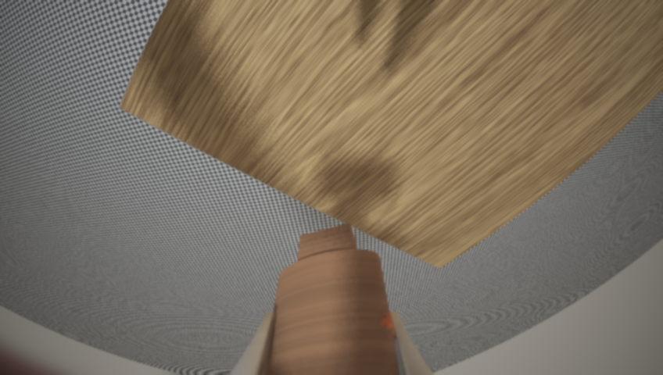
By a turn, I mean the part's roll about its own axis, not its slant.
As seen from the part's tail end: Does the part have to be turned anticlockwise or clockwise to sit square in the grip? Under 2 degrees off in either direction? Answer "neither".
Clockwise
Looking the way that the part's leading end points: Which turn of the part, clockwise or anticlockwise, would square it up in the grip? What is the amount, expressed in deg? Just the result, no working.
17 degrees clockwise
